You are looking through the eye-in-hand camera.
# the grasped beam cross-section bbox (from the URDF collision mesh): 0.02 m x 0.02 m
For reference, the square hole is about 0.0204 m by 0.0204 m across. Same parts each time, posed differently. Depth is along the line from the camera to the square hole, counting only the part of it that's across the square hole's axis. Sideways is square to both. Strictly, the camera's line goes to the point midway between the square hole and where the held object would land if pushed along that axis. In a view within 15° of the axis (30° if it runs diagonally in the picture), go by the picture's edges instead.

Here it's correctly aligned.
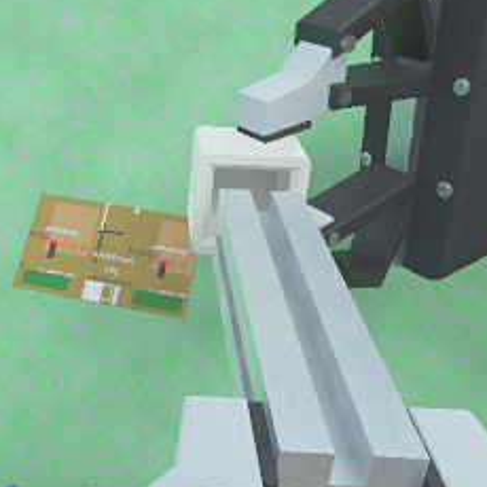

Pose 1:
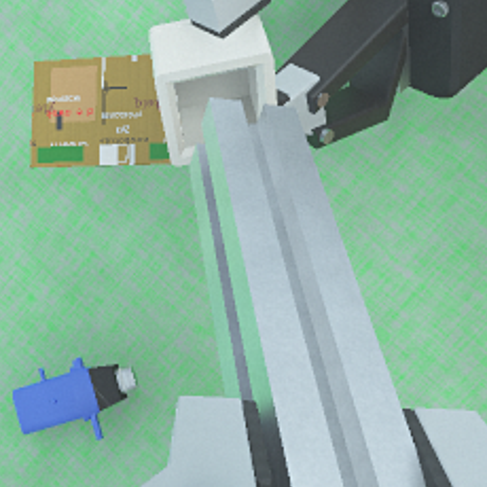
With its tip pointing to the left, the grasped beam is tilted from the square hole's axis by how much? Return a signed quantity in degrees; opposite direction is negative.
0

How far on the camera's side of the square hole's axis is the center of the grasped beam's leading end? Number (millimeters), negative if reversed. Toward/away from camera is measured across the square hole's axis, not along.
4
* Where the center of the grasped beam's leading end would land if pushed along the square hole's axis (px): (230, 97)

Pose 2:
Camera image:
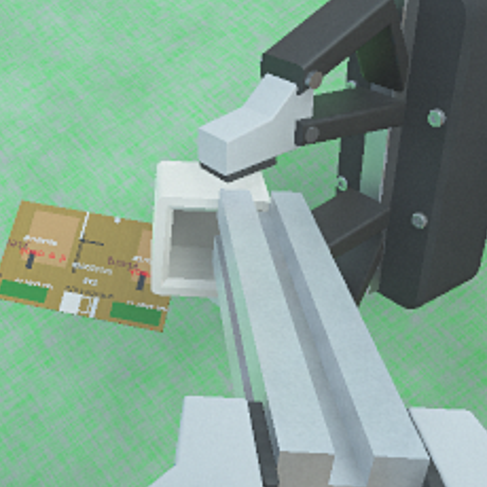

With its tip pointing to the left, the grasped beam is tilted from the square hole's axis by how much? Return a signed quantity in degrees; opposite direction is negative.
1

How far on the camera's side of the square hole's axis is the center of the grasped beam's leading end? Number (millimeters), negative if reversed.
4
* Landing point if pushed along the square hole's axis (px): (255, 225)

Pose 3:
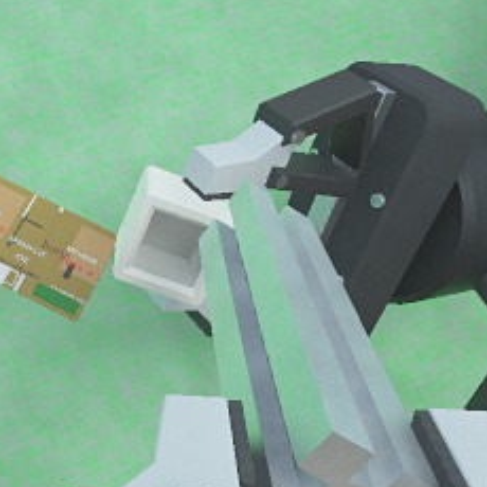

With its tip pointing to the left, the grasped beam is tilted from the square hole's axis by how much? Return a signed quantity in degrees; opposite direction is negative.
1

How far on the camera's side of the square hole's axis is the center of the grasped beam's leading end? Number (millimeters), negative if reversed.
15
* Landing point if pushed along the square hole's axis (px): (243, 193)

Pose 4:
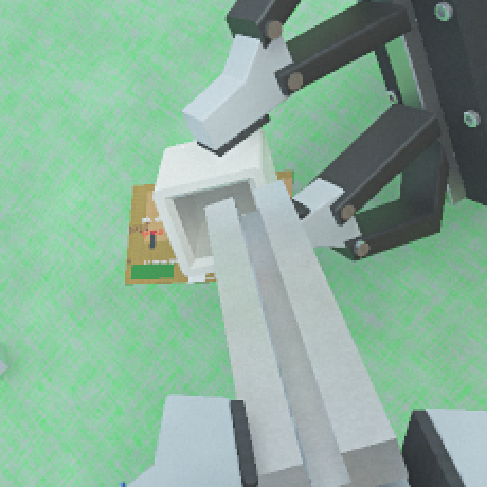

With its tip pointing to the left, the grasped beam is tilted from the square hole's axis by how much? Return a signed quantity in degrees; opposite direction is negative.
8

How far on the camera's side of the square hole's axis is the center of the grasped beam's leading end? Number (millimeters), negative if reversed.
4
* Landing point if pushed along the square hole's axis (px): (255, 215)

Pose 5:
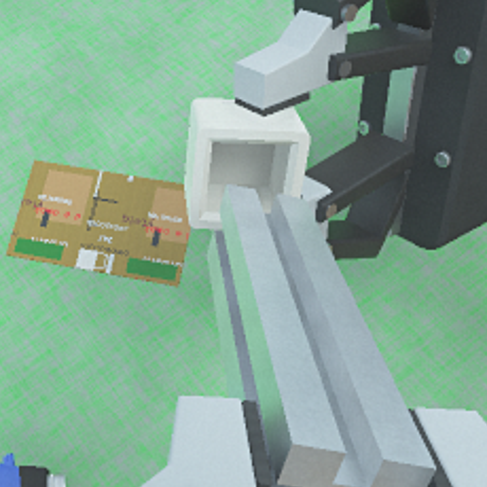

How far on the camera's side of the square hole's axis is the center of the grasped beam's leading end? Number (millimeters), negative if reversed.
-6
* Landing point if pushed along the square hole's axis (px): (247, 203)

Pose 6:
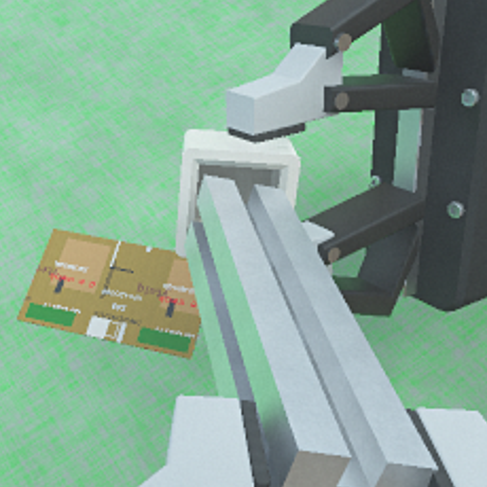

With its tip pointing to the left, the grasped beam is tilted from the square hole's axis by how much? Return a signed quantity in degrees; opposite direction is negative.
6

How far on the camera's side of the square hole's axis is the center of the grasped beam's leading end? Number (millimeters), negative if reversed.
-2
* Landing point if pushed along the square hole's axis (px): (231, 214)

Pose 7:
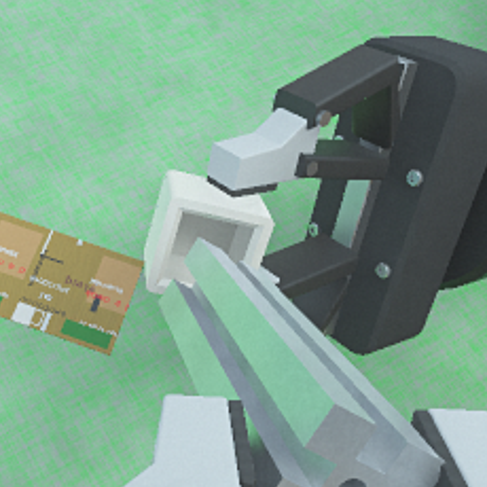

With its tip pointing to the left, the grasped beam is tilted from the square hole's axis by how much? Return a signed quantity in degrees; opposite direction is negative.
8

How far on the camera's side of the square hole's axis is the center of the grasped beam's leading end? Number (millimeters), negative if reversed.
-3
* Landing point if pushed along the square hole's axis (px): (205, 266)
